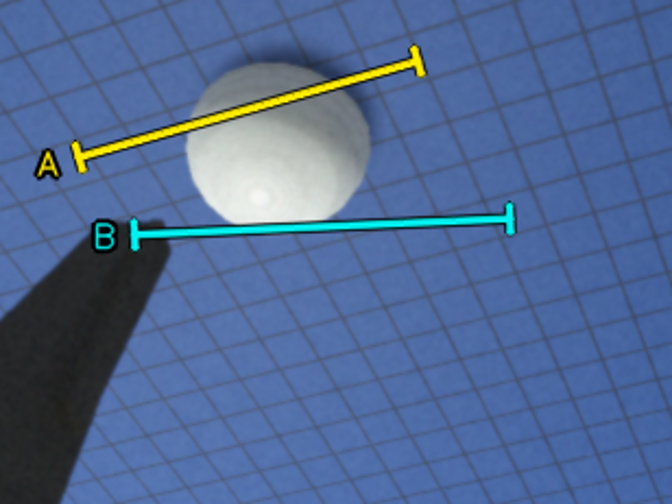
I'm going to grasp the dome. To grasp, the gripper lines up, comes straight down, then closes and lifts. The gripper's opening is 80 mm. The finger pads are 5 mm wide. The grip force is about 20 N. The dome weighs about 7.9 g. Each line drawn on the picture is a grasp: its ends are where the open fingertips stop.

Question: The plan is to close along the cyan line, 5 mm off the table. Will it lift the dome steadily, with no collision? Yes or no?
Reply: No
